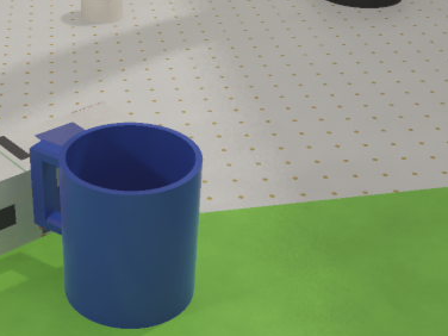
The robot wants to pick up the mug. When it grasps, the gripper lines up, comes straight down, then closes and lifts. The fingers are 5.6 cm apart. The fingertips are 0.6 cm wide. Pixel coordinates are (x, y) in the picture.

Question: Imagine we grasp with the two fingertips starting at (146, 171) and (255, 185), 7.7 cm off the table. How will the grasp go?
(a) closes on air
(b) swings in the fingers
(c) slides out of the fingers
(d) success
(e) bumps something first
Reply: d
